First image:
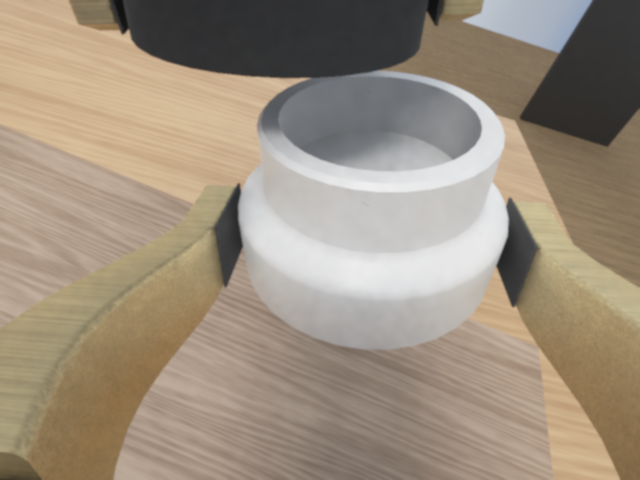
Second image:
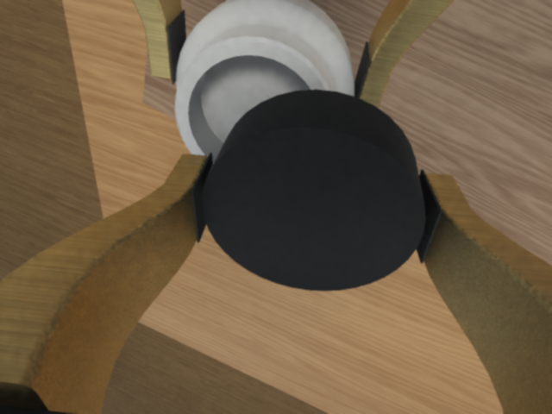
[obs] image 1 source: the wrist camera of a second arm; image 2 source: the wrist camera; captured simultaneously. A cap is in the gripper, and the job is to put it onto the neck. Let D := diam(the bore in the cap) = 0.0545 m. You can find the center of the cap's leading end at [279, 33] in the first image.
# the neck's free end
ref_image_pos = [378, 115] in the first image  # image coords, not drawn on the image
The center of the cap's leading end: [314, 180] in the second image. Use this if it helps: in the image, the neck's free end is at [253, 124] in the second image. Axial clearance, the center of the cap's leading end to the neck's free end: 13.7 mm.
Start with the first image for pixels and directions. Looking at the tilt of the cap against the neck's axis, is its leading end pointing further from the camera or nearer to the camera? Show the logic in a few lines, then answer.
If it were straight, the cap would be seen about 73° from end-on
It's seen about 77° from end-on
Its tail end leans 77 - 73 = 4° further from the camera, so its leading end points nearer to the camera
=> nearer
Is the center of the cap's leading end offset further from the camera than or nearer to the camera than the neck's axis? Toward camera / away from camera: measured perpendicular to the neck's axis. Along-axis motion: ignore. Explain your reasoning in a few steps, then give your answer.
The first image: leading end at [279, 33], neck at [378, 115]
The second image: leading end at [314, 180], neck at [253, 124]
Let g be the gap along the axis, d the offset away from the first image's camera, and s the offset to the right in the first image
s ≈ -21.5 mm
In the first image it looks 15.5 mm out along the axis: 0.9 g + 0.44 d + 0.05 s = 15.5
In the second image it looks 8.9 mm out along the axis: 0.46 g + 0.85 d + 0.27 s = 8.9
Solving: g = 13.5 mm, d = 10.0 mm
=> further
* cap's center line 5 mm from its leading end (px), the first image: [279, 7]
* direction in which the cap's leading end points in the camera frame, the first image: [-0.05, 0.78, 0.62]
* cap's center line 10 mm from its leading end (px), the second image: [311, 202]
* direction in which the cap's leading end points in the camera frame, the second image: [0.17, -0.66, 0.73]
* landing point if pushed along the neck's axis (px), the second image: [316, 158]
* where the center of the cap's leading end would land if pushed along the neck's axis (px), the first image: [283, 95]
